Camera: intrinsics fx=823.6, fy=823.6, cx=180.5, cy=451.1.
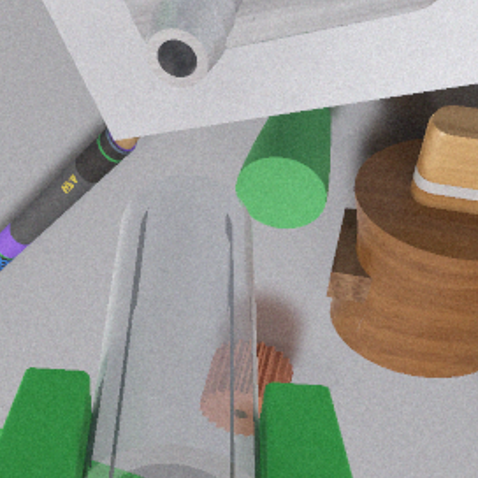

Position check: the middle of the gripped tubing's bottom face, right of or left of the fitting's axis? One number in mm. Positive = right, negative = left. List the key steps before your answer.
Leading end at (186, 233), fitting at (177, 59)
Gap along the axis ≈ 25.8 mm
Pushed straight on, it lands at (232, 100)
Its miss has a component of 66.1 px right
Scale that way ≈ 7.3 px/mm
Offset = 66.1 / 7.3 = 9.1 mm
So: 9.1
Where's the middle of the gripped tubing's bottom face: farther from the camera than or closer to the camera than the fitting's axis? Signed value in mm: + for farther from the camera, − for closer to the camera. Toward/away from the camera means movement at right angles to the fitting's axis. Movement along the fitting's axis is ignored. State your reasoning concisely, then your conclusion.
Leading end at (186, 233), fitting at (177, 59)
Gap along the axis ≈ 25.8 mm
Pushed straight on, it lands at (232, 100)
Its miss has a component of 15.5 px farther from the camera
Scale that way ≈ 6.14 px/mm
Offset = 15.5 / 6.14 = 2.5 mm
So: 2.5
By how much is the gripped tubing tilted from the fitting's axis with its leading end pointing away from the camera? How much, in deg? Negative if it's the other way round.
16
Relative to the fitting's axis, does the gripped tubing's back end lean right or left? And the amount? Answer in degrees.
8 deg right
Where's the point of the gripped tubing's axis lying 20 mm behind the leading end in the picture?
(180, 338)
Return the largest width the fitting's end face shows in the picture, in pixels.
66
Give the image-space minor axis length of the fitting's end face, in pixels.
54
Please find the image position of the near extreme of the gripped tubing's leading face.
(207, 176)
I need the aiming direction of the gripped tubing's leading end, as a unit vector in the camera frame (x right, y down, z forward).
[0.04, -0.75, 0.66]
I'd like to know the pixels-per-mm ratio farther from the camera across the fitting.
6.3
